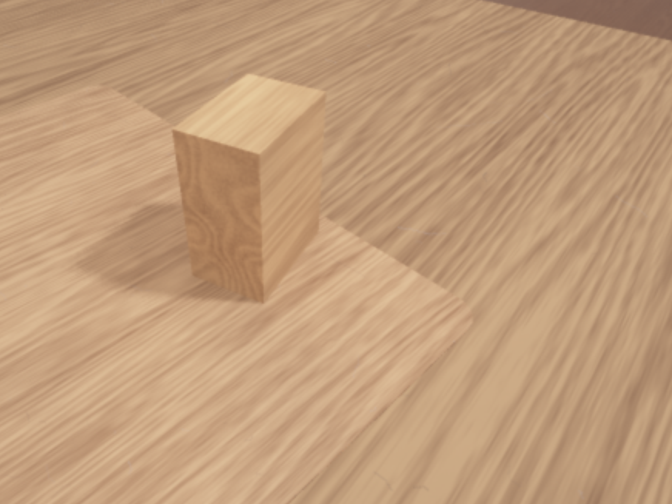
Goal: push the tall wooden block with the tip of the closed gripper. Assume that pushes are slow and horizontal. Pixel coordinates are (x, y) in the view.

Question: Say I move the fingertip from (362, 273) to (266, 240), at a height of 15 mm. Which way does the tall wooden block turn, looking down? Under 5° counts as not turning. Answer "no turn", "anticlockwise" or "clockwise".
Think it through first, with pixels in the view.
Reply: In the view, it goes mostly left.
The center of mass is at (255, 188). Projected to the push's height, it's at (257, 224).
The push's line passes below the center of mass.
Pushing left, below the center of mass, turns it clockwise.
Answer: clockwise
